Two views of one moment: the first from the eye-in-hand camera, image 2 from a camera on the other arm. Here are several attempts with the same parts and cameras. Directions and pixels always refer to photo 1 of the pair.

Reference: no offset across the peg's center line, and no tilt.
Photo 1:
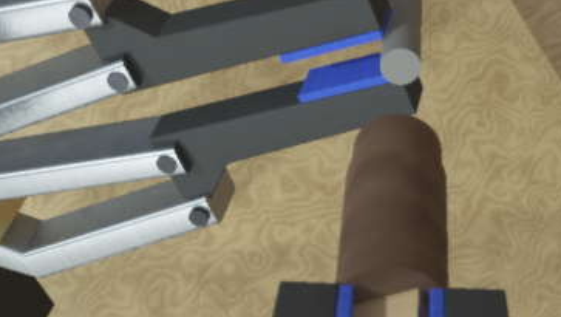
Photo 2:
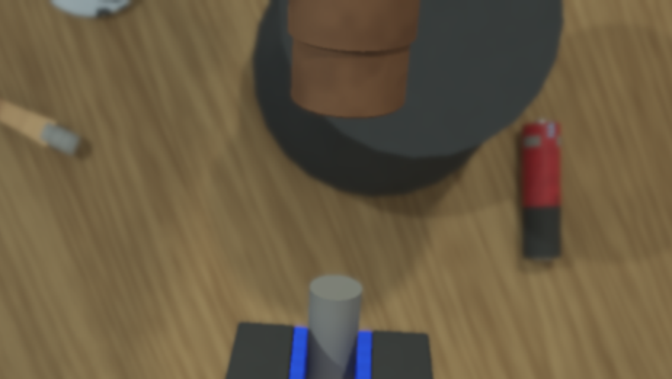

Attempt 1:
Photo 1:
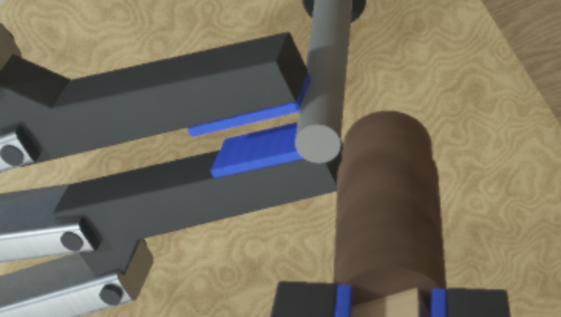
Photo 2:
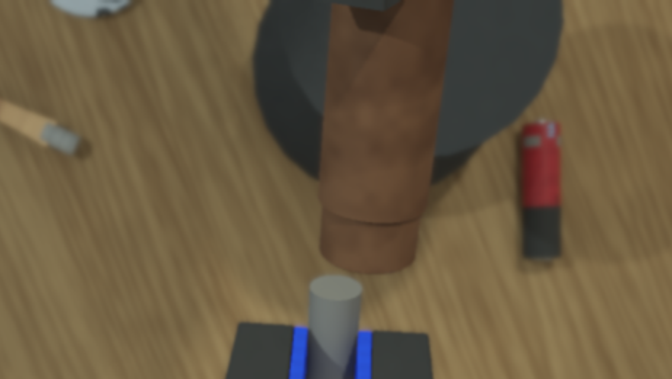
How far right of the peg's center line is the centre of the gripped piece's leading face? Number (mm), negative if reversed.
11.6

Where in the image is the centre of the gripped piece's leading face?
[387, 147]

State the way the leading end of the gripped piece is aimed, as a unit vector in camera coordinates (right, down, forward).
[0.02, -0.66, 0.75]

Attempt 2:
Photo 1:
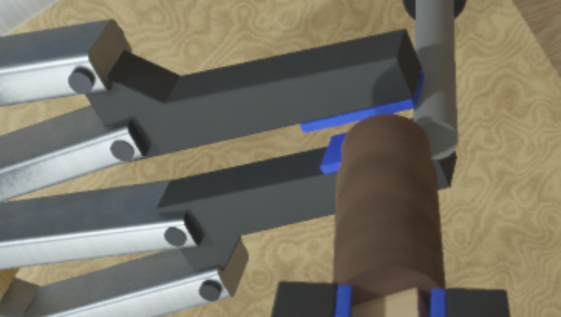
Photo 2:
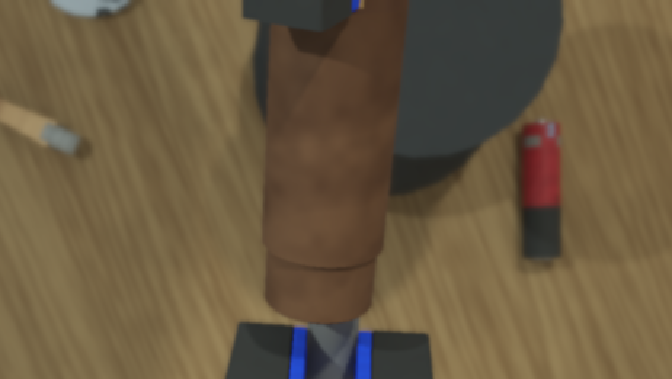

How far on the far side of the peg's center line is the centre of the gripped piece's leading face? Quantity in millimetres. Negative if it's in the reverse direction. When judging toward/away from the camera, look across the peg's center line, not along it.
0.7

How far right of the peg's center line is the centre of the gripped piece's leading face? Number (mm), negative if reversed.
-8.2

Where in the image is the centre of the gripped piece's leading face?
[386, 150]

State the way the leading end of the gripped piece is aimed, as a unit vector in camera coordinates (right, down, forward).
[0.01, -0.65, 0.76]
